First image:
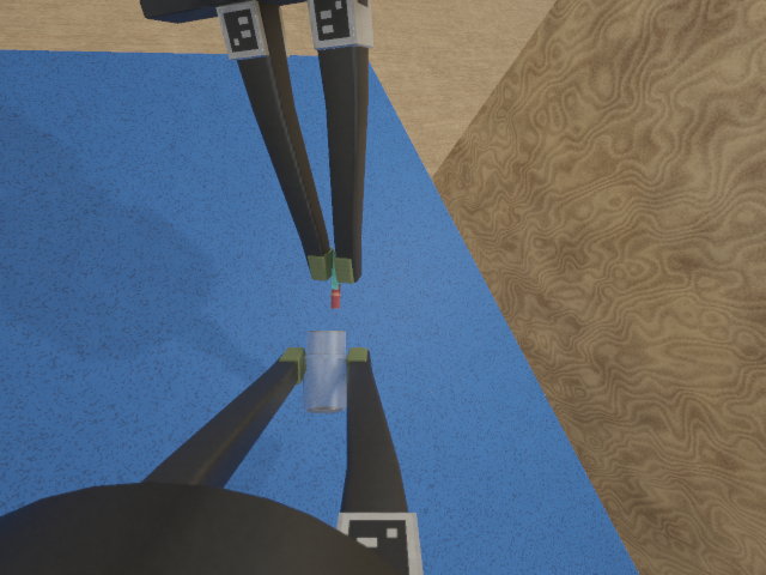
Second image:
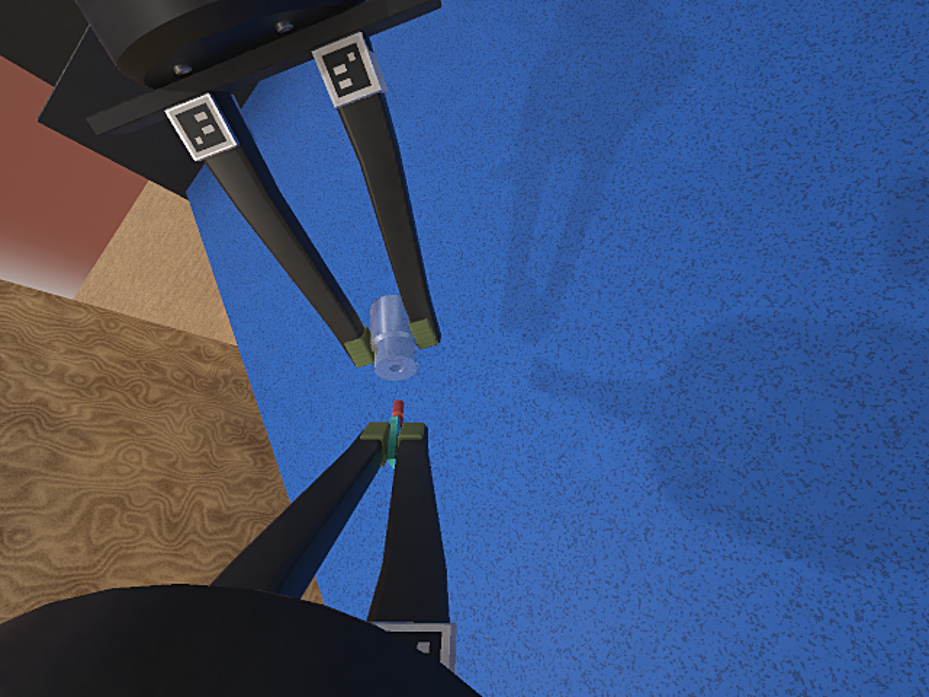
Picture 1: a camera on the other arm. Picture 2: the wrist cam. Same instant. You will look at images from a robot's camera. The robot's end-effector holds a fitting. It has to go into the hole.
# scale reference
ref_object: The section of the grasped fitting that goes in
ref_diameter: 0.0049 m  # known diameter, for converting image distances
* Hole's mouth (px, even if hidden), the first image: (326, 331)
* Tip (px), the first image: (335, 308)
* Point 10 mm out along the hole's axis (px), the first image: (327, 311)
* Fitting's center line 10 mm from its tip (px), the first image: (336, 289)
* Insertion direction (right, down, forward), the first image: [0.01, 0.98, -0.18]
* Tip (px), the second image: (398, 402)
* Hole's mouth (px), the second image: (396, 368)
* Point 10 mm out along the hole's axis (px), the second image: (397, 387)
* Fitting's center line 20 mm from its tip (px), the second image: (396, 441)
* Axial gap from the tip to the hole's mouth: 12.8 mm
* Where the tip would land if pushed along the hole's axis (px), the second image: (397, 379)
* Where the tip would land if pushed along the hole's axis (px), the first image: (334, 332)

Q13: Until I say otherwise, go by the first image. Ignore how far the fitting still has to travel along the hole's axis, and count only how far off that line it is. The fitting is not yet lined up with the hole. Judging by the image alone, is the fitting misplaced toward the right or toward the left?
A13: Toward the right

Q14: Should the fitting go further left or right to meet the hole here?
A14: left

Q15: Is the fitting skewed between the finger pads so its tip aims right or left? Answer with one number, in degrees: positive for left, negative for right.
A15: -4

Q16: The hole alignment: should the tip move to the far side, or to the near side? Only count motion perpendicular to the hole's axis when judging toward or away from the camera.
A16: Near side

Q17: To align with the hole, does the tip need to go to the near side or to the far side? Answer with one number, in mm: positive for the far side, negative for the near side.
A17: -7.7

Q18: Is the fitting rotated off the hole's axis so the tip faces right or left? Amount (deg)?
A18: 2 degrees left

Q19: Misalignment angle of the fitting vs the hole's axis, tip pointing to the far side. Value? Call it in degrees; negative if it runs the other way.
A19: 9
